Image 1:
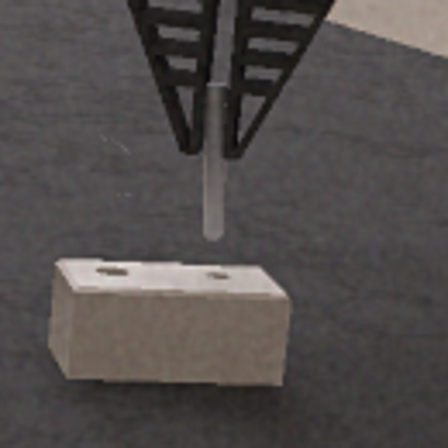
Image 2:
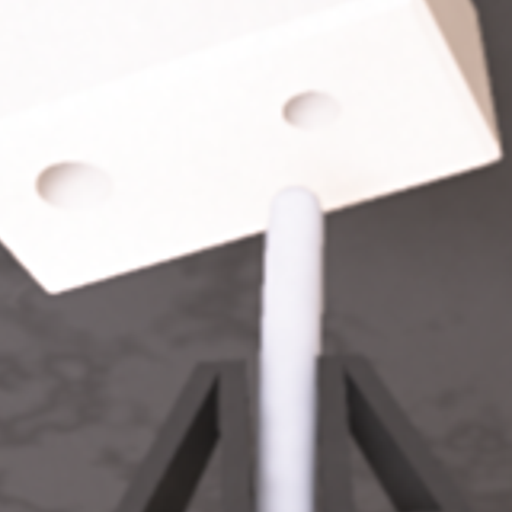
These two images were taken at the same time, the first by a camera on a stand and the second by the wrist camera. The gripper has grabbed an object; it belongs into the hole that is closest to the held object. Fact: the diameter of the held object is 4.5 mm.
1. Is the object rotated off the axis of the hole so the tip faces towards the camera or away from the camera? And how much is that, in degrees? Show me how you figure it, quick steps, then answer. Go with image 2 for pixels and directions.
If it were straight, the object would be seen about 50° from end-on
It's seen about 53° from end-on
Its back end leans 53 - 50 = 3° away from the camera, so its tip points towards the camera
Answer: Towards, 3°
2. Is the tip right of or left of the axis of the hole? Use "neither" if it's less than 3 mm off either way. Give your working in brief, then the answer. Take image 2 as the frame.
Tip at (296, 190), hole at (311, 110)
Gap along the axis ≈ 7.9 mm
Pushed straight in, it lands at (291, 120)
Its miss has a component of 20.2 px left
Scale that way ≈ 11.65 px/mm
Offset = 20.2 / 11.65 = 1.7 mm
Answer: neither
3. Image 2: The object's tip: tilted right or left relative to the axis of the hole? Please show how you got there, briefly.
Tip at (296, 190)
20 mm back along its center line: (288, 400)
If it were straight, that would be at (309, 395)
The difference has a component of 20.9 px left
At about 13.23 px/mm, that's 20.9 / 13.23 = 1.6 mm
Its back end leans asin(1.6 / 20) = 5° that way, so its tip points right
Answer: Right
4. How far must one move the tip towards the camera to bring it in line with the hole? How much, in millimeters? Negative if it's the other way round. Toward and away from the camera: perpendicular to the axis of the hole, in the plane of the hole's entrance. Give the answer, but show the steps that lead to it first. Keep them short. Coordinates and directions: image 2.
Image 2: tip at (296, 190), hole at (311, 110)
Image 1: tip at (212, 240), hole at (217, 275)
Let g be the gap along the axis, d the offset away from image 2's camera, and s the offset to the right in image 2
s ≈ -1.7 mm
In image 2 it looks 6.5 mm out along the axis: 0.74 g + 0.67 d + 0.01 s = 6.5
In image 1 it looks 7.4 mm out along the axis: 0.97 g - 0.24 d - 0.02 s = 7.4
Solving: g = 7.9 mm, d = 1.1 mm
Answer: 1.1
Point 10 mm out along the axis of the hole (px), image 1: (222, 230)
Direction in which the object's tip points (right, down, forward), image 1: [-0.02, 0.97, 0.26]
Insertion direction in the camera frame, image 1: [-0.11, 0.97, 0.23]
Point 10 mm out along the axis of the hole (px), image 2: (318, 201)
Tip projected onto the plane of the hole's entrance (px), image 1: (209, 275)
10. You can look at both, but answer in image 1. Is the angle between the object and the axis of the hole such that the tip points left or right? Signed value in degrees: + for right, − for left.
5
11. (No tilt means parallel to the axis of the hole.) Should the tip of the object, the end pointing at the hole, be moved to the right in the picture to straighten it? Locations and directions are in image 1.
No
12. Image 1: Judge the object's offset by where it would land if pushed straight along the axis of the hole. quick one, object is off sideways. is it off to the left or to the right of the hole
to the left
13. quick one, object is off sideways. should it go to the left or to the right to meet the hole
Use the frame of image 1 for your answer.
to the right
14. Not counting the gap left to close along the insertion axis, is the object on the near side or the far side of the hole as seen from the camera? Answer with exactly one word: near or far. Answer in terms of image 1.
near
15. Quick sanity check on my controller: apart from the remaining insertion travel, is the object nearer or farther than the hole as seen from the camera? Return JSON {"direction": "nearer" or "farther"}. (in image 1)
{"direction": "nearer"}
